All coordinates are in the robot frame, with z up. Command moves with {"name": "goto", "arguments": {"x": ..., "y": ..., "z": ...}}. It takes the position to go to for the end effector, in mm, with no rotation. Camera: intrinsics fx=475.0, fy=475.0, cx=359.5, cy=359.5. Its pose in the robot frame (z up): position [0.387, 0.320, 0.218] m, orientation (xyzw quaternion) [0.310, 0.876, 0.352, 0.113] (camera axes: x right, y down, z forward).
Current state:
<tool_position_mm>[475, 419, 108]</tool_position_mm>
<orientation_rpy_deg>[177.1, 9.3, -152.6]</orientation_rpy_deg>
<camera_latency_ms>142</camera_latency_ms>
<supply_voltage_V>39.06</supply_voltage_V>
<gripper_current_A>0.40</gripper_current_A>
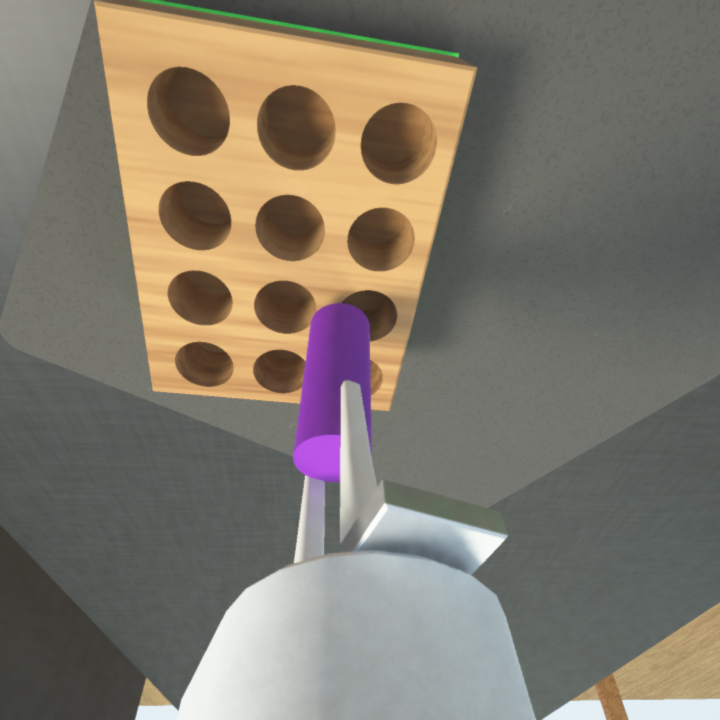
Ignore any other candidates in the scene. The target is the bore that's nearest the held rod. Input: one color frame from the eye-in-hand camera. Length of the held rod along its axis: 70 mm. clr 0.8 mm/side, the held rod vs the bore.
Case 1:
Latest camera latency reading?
142 ms

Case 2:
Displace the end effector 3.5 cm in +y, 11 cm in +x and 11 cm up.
{"name": "goto", "arguments": {"x": 585, "y": 454, "z": 218}}
